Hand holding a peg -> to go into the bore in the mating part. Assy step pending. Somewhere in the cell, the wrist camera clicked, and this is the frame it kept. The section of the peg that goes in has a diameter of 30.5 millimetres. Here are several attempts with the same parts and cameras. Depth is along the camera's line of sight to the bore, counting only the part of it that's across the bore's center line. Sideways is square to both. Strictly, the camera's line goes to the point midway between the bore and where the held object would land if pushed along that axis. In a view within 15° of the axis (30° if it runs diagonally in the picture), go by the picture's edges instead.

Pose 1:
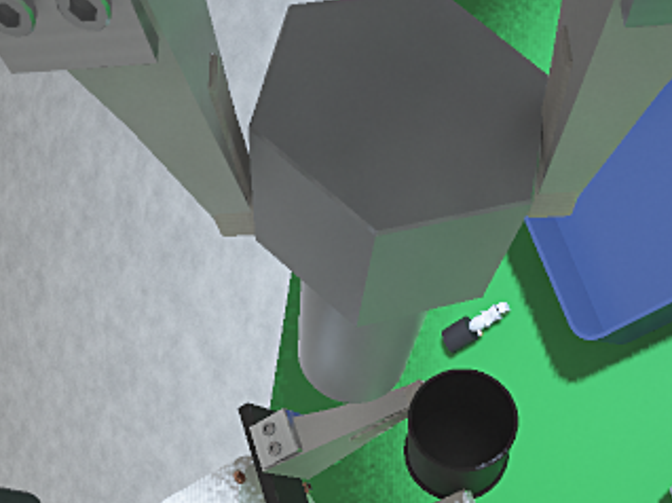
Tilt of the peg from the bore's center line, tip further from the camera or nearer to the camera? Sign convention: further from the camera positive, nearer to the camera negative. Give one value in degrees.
-1

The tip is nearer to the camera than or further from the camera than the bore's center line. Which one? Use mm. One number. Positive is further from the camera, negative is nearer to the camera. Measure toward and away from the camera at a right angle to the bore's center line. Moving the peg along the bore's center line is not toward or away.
12.1

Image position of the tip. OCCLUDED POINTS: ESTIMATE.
(352, 356)

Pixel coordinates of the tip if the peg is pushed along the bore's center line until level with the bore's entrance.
(357, 384)

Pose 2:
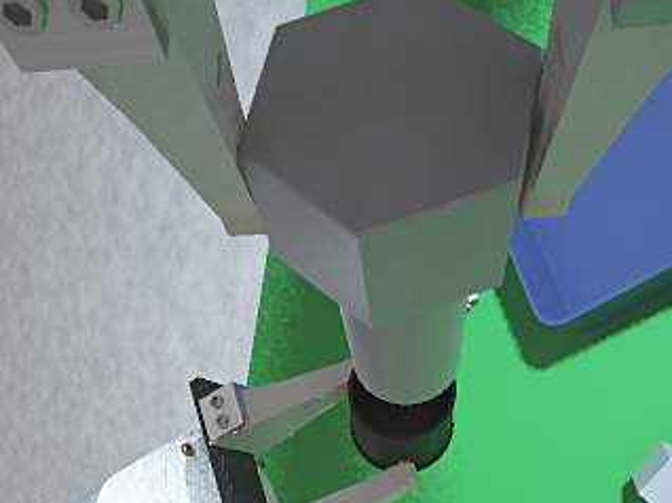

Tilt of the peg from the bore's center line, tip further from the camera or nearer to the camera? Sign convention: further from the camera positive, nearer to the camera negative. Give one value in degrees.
-1

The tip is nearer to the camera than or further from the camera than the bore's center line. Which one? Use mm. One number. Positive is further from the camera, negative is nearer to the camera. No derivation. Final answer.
2.2

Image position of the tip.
(406, 357)

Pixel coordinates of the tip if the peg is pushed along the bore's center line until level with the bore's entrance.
(406, 381)

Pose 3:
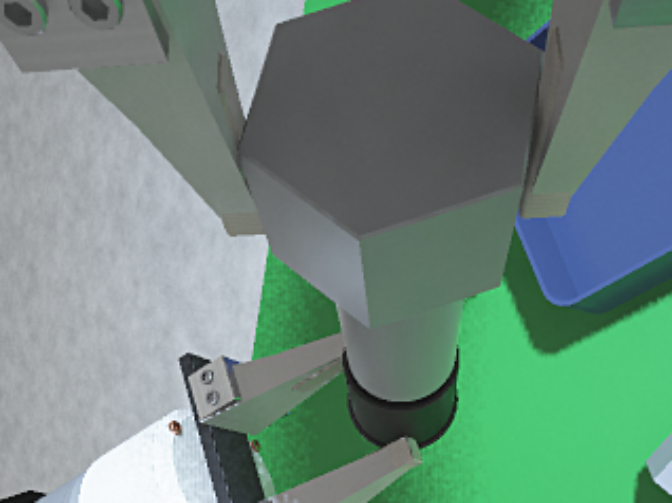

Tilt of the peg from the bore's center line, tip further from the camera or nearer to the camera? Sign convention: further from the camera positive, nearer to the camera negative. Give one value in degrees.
0

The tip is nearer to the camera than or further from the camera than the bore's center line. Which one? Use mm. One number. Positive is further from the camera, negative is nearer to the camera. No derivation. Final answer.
0.1

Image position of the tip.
(401, 354)

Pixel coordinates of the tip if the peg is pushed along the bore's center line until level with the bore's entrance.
(401, 356)

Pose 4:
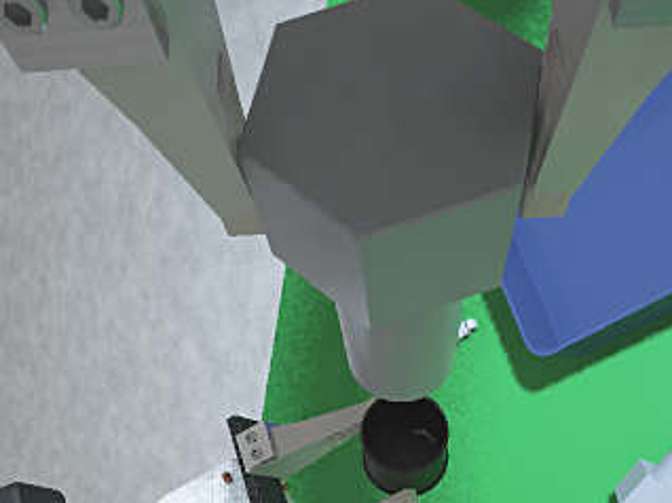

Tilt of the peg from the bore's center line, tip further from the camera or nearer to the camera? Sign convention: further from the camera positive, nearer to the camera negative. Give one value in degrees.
0

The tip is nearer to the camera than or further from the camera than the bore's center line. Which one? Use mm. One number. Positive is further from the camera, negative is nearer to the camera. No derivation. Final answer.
0.0

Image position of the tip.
(401, 354)

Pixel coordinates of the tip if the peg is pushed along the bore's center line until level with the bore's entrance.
(404, 430)

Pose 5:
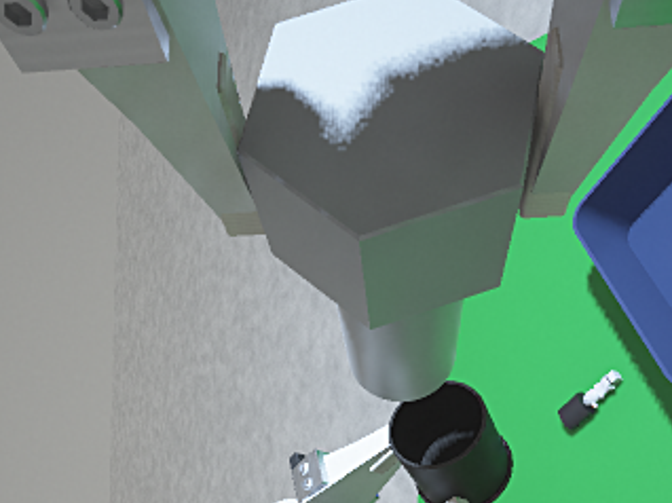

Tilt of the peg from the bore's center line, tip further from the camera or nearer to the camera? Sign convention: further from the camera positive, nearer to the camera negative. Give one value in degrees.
20

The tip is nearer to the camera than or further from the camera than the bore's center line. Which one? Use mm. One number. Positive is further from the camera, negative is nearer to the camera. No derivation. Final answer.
1.8

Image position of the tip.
(401, 354)

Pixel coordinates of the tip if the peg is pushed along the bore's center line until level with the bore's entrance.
(437, 416)

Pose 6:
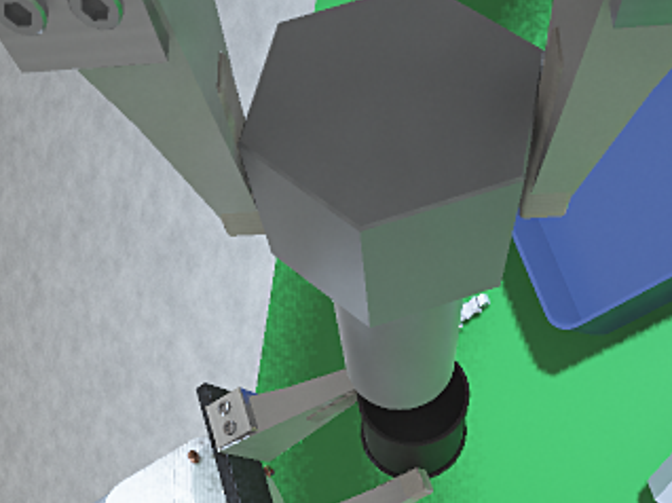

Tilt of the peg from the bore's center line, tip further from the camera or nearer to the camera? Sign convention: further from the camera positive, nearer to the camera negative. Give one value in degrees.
-2

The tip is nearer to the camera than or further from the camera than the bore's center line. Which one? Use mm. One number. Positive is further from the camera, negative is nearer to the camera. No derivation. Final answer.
4.2

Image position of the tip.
(399, 362)

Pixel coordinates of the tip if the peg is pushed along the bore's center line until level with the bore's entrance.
(400, 380)

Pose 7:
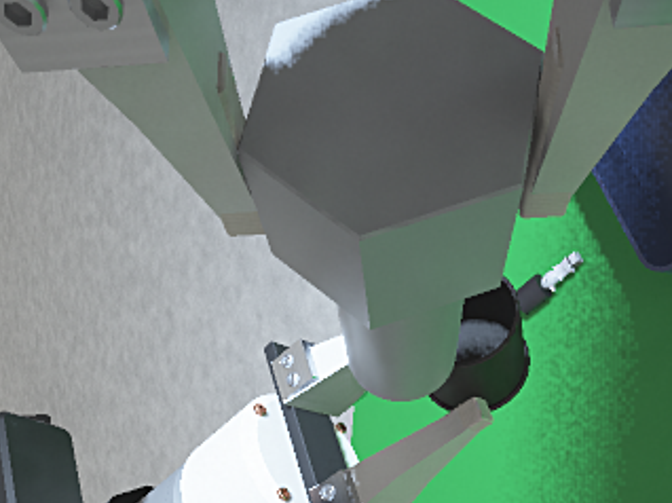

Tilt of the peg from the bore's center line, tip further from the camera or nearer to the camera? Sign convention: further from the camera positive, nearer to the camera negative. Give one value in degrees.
5

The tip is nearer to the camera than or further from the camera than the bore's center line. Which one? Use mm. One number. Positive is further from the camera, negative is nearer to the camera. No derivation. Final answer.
-7.0

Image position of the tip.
(401, 354)

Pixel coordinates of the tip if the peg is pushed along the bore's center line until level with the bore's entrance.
(403, 359)

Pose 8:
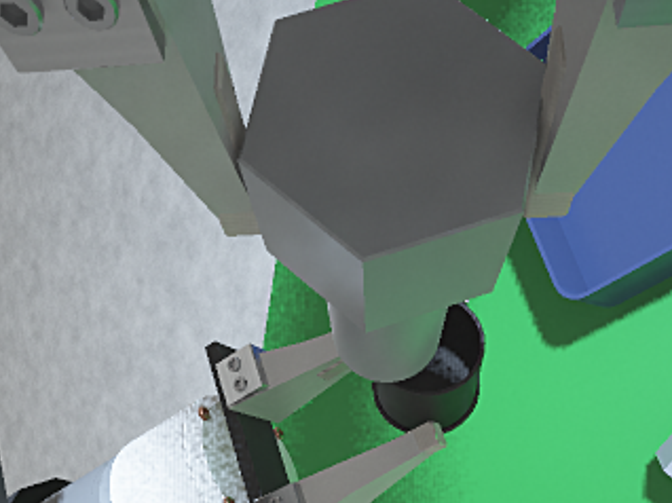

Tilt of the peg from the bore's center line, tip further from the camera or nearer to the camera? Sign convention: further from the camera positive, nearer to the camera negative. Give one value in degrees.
6

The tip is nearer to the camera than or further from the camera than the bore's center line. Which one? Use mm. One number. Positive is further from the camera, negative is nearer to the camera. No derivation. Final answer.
-0.2

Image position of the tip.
(386, 333)

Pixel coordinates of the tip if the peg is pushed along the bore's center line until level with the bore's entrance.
(387, 344)
